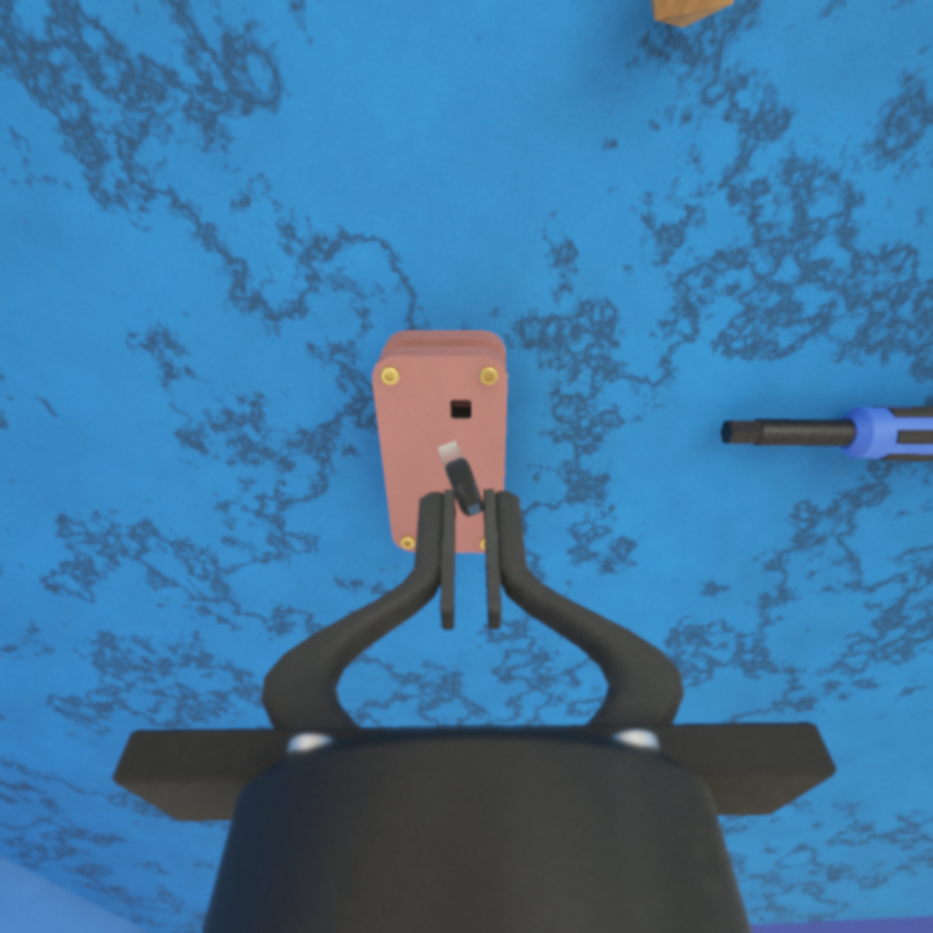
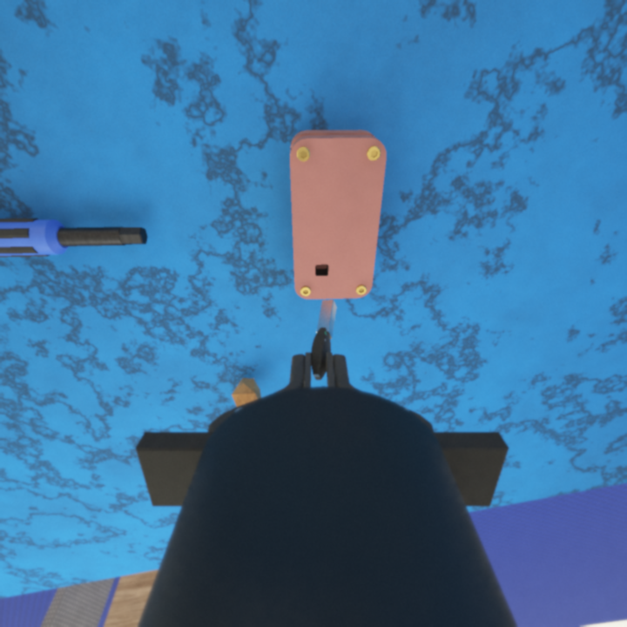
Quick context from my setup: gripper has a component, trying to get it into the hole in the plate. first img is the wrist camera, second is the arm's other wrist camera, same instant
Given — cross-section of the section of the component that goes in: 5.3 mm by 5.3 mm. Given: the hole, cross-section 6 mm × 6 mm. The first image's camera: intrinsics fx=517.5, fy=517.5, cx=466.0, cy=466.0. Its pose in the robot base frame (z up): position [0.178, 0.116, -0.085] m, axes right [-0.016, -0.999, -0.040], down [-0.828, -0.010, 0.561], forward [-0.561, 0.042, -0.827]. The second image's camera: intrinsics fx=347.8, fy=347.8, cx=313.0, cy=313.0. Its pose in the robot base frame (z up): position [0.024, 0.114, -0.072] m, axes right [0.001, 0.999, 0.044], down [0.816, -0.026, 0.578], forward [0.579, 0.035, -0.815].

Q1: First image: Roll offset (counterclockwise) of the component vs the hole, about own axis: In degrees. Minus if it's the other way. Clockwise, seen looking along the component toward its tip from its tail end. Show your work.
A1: Across its tip, its midline runs from [439, 456] to [459, 449]
Matched to the hole, that would run from [439, 454] to [460, 452]
So it's rolled about 17° counterclockwise
Answer: +17
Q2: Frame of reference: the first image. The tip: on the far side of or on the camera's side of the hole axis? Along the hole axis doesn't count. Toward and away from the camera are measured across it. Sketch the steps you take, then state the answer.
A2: The first image: tip at [449, 453], hole at [460, 409]
The second image: tip at [329, 303], hole at [322, 270]
Let g be the gap along the axis, d the offset away from the first image's camera, and s the offset to the right in the first image
s ≈ -1.7 mm
In the first image it looks 11.3 mm out along the axis: 0.47 g + 0.88 d + 0.01 s = 11.3
In the second image it looks 14.5 mm out along the axis: 0.48 g - 0.85 d - 0.22 s = 14.5
Solving: g = 26.8 mm, d = -1.5 mm
Answer: camera's side
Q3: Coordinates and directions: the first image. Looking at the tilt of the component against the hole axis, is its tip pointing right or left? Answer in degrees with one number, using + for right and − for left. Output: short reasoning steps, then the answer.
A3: Tip at [449, 453]
30 mm back along its center line: [468, 494]
If it were straight, that would be at [440, 531]
The difference has a component of 23.5 px right
At about 4.92 px/mm, that's 23.5 / 4.92 = 4.8 mm
Its tail end leans asin(4.8 / 30) = 9° that way, so its tip points left
Answer: -9
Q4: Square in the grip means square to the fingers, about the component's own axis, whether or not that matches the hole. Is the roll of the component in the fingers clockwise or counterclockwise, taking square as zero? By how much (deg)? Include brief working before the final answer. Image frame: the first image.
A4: Across its tip, its midline runs from [439, 456] to [459, 449]
Square in the fingers, that would run from [439, 453] to [460, 452]
So it's rolled about 18° counterclockwise
Answer: counterclockwise, 18°
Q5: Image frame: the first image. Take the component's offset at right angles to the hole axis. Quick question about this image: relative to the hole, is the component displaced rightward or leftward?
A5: It's displaced leftward.
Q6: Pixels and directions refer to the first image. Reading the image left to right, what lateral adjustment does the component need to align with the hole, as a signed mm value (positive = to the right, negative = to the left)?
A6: +1.7 mm
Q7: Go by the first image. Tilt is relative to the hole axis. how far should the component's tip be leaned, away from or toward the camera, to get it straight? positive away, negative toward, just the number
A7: -18°
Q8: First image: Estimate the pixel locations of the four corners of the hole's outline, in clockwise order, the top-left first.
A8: [450, 400], [470, 400], [470, 418], [451, 418]
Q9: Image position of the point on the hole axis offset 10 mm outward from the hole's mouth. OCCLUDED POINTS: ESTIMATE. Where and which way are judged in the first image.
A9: [459, 426]
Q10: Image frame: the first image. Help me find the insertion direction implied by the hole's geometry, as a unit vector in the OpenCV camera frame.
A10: [0.04, -0.56, 0.83]
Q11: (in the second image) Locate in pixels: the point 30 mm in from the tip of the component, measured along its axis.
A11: [319, 364]
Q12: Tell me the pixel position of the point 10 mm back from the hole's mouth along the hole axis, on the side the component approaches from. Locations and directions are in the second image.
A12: [323, 280]
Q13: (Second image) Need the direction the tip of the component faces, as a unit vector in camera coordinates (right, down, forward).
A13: [0.15, -0.78, 0.61]
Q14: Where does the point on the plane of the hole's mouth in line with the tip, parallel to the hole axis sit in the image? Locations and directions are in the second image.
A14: [324, 273]
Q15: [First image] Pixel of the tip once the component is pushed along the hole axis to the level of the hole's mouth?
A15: [455, 404]
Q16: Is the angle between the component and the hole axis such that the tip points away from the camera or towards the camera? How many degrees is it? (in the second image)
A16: towards, 15°
